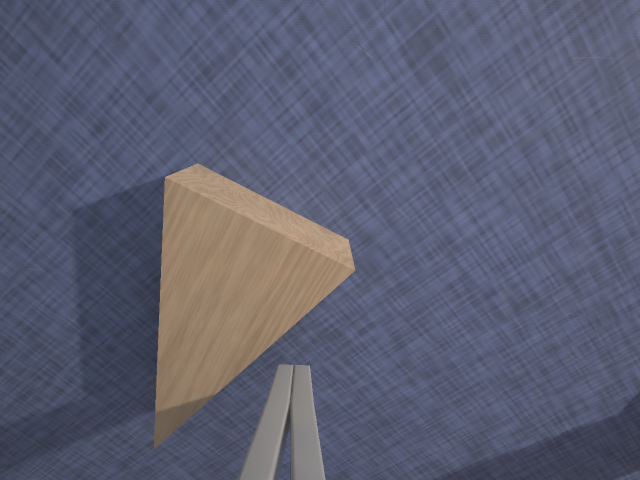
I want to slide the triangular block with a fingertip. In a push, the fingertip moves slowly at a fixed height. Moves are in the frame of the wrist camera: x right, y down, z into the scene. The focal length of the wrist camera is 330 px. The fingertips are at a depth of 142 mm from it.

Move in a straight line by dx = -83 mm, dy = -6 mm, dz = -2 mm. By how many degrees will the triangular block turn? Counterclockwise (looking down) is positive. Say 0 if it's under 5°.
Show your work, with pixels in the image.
The push goes from (293, 377) to (98, 366).
In the image, it goes mostly left.
The center of mass is at (230, 295). Projected to the push's height, it's at (224, 307).
The push's line passes below the center of mass.
Pushing left, below the center of mass, turns it clockwise.
Answer: -35
